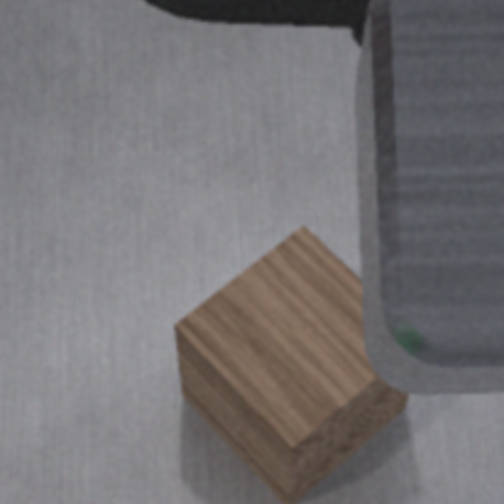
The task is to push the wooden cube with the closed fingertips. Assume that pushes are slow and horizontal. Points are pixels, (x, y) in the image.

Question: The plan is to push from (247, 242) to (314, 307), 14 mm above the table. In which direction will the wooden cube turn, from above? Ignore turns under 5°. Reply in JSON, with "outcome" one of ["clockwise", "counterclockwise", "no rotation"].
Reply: {"outcome": "clockwise"}
